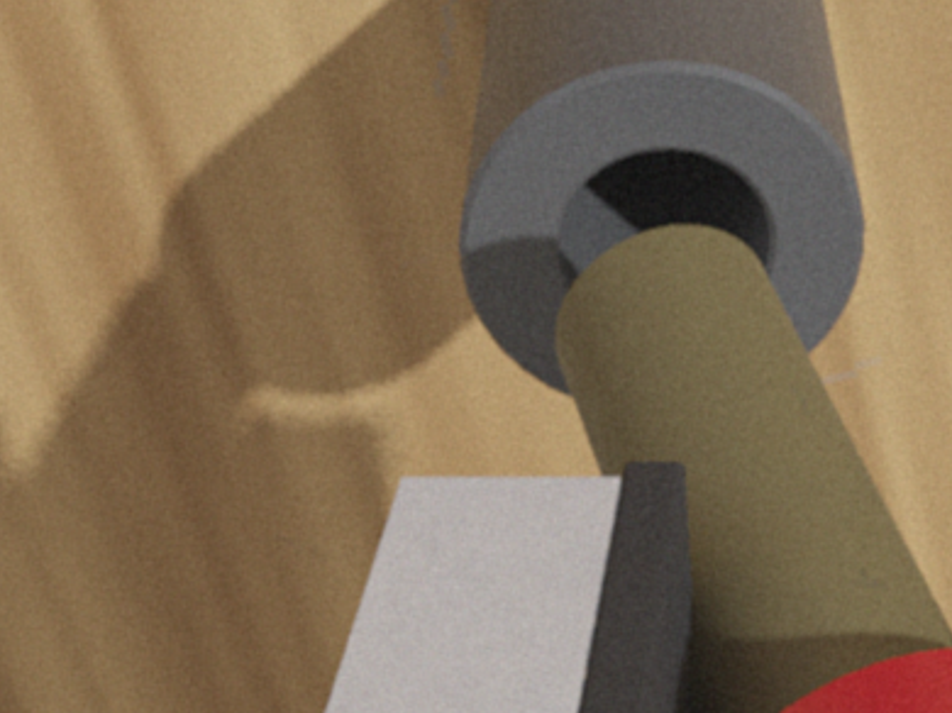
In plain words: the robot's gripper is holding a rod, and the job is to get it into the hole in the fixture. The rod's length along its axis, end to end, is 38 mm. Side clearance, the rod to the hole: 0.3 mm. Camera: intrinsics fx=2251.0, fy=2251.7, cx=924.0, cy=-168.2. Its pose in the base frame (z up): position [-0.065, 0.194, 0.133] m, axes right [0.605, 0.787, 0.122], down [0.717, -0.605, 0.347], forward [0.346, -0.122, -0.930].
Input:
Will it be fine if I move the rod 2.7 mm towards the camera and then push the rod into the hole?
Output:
Not yet. That move goes the wrong way. Swing the rod's tail end 14° left and 5° towards the camera, pivoting on its tip. Shift the rod 2.7 mm away from the camera. Then guide it straight in.

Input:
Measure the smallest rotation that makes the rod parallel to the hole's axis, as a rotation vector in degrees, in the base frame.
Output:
[8, -13, 0]

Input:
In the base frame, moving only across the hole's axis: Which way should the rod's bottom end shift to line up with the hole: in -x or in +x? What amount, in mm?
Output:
2.2 mm +x

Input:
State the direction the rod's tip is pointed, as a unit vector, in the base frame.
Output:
[-0.23, -0.13, -0.96]

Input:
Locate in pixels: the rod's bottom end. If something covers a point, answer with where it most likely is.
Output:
(663, 318)

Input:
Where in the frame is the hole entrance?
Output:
(664, 247)

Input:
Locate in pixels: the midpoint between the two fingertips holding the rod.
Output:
(924, 684)

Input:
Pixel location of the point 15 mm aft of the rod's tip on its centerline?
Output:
(764, 546)

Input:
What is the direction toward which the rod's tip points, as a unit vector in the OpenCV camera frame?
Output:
[-0.36, -0.41, 0.84]

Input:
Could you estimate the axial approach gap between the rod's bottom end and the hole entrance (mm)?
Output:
10.7

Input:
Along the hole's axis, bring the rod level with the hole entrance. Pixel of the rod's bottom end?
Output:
(660, 199)

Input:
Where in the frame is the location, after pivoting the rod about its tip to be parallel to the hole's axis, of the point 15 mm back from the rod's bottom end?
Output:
(669, 531)
